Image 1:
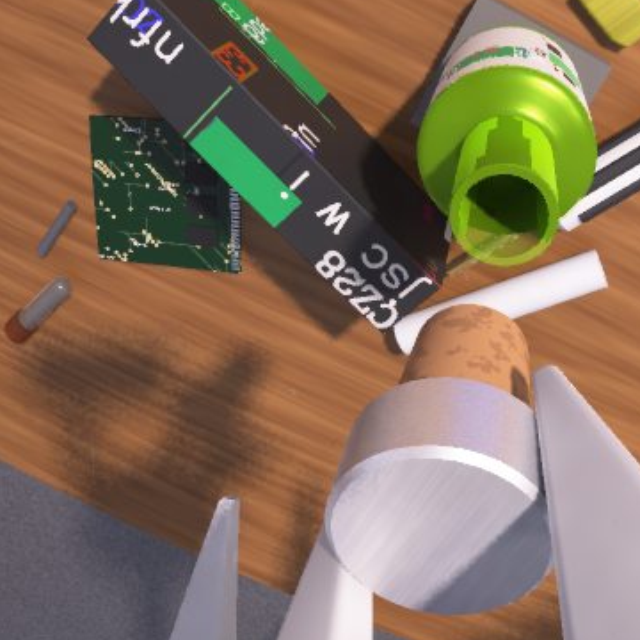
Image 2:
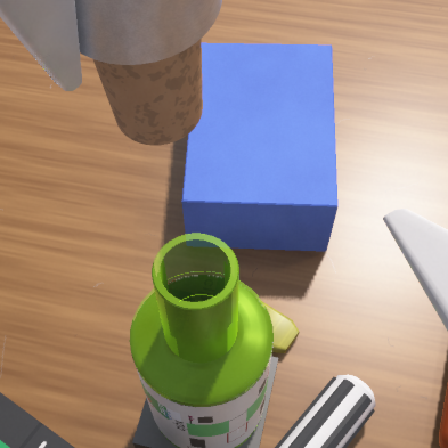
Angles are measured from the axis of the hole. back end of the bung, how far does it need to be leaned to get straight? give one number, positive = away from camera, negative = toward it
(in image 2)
+2.0°
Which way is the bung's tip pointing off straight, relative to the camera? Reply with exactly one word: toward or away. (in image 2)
away
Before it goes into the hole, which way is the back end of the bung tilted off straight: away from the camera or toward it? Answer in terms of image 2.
The back end is tilted 2.0° toward the camera.
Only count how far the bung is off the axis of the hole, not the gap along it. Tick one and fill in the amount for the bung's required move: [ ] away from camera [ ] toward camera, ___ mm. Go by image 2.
Toward camera, 2.2 mm
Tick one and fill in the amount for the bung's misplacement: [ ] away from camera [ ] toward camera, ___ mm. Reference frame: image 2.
Away from camera, 2.2 mm
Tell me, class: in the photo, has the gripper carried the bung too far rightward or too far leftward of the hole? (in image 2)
It has carried it too far leftward.
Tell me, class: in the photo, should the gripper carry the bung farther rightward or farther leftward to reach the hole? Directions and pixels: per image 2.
It should carry it farther rightward.
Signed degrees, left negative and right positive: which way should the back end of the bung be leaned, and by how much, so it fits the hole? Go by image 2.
+2.1°
